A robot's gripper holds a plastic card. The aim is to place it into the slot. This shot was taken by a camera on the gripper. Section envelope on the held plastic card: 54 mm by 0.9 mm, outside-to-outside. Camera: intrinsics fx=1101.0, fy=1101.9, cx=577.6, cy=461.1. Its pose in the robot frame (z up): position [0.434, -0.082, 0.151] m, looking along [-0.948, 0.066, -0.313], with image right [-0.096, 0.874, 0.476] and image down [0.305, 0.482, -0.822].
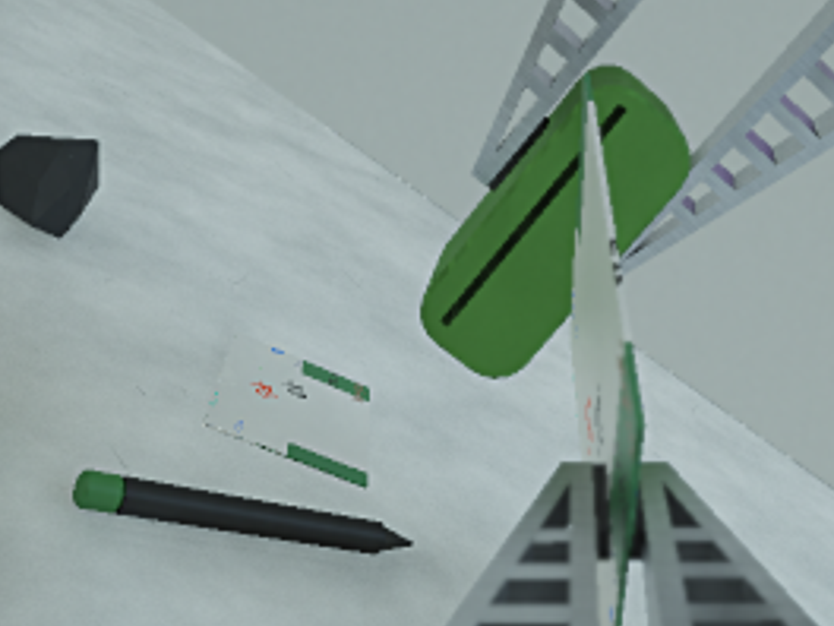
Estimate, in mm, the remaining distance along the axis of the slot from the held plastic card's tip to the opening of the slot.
Hard to tell when looking along the axis: about 13 to 35 mm. A look from the side would help.
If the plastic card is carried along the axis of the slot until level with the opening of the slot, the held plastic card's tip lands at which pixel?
(578, 199)
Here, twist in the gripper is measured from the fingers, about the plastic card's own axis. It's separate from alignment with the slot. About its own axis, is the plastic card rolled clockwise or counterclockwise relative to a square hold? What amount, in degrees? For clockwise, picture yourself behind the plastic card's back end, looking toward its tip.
clockwise, 3.0 degrees
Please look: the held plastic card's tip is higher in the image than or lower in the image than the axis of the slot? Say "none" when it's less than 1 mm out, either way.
higher
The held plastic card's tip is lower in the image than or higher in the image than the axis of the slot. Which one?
higher
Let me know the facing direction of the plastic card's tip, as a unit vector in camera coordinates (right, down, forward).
[-0.06, -0.69, 0.72]
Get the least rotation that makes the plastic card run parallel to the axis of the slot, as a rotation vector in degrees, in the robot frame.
[1, -14, -12]
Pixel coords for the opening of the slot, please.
(529, 220)
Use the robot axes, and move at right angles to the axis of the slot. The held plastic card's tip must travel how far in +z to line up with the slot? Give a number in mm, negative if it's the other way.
-8.0
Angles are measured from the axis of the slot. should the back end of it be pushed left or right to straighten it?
left
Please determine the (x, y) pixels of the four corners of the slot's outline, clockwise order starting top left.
(617, 104), (626, 111), (448, 326), (440, 320)
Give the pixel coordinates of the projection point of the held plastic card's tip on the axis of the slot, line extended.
(526, 240)
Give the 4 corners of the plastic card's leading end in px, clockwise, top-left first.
(583, 80), (588, 80), (574, 332), (570, 332)
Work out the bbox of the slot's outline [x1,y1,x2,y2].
[440, 104, 626, 326]
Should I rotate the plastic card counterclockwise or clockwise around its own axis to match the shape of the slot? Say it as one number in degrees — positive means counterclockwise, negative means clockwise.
-38.0
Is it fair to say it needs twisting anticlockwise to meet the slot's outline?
No
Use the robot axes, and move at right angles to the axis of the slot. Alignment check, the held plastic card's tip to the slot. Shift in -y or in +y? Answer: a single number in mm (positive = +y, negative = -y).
-6.4
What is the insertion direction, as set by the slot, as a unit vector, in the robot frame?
[-0.99, -0.15, 0.07]
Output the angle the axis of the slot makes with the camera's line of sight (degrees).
13.5 degrees
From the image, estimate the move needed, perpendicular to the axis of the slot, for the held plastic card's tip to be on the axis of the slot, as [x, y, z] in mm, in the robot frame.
[0.4, -6.4, -8.0]
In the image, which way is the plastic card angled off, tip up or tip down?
Tip up
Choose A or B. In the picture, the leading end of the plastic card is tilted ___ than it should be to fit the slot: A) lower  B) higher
B
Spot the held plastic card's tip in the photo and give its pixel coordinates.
(578, 217)
